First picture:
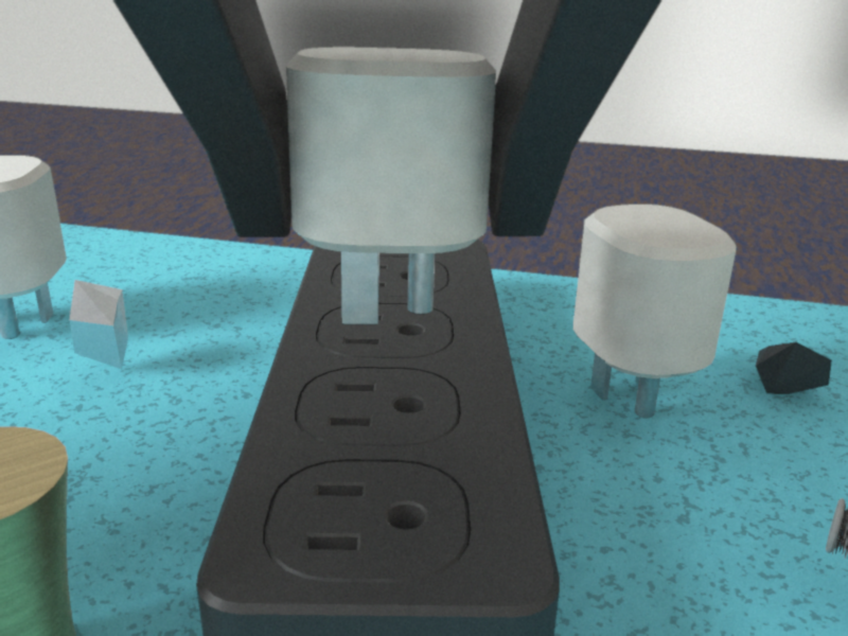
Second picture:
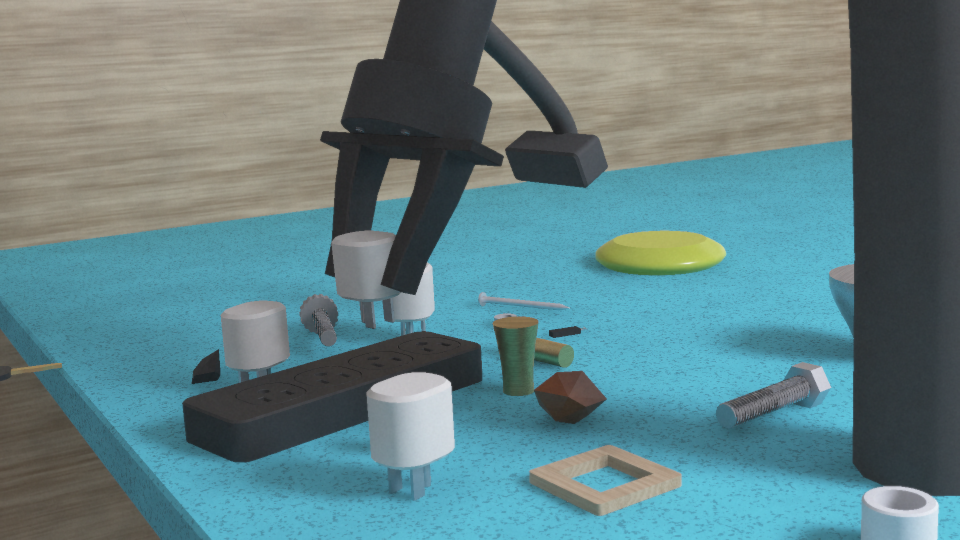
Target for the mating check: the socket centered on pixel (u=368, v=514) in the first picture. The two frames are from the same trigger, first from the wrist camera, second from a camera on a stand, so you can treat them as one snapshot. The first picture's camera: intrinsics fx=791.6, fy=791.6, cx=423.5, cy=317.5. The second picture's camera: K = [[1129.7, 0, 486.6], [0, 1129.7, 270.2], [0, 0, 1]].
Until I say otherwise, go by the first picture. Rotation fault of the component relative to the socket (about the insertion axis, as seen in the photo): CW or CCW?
CCW
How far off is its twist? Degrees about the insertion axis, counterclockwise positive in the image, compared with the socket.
+2
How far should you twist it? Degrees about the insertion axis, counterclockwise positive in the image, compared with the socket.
-2
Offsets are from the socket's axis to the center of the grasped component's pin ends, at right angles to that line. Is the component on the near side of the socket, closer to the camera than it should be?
No
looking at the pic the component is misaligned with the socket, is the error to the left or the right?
to the right
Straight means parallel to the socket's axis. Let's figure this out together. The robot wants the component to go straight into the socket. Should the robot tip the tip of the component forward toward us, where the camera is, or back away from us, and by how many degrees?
Back away from us, 2 degrees.
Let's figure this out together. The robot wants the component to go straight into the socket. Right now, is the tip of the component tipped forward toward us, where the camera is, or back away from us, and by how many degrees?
Forward toward us, 2 degrees.
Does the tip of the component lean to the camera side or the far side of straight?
It leans to the camera side, by 2°.
